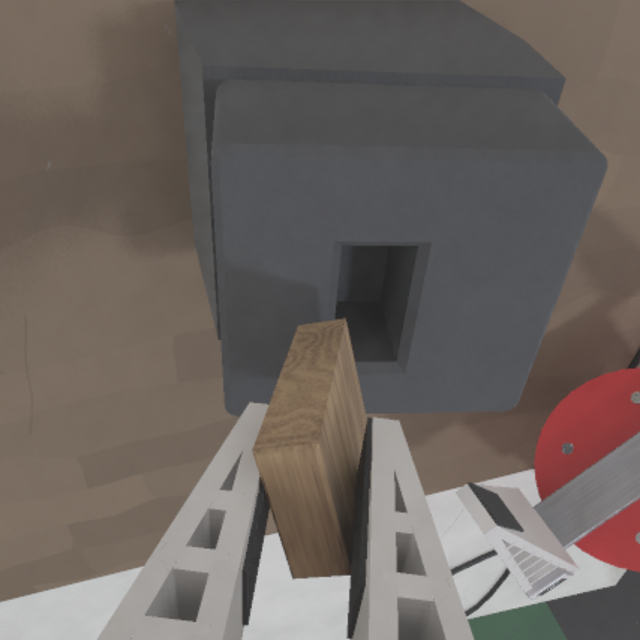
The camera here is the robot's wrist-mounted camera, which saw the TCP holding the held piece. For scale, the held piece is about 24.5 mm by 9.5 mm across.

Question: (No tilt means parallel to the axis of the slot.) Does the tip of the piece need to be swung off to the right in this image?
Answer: No.
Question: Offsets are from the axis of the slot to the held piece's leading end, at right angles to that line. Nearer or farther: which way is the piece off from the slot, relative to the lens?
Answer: Farther
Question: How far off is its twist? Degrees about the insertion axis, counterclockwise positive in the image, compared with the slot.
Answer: +16
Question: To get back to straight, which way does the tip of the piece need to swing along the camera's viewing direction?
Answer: Toward the camera
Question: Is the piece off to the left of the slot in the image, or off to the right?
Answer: It's off to the left.
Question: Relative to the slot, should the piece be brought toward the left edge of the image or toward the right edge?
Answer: It should be brought toward the right edge.
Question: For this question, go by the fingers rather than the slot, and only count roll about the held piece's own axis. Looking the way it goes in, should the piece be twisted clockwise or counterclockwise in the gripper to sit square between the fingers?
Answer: It should be twisted clockwise in the gripper.
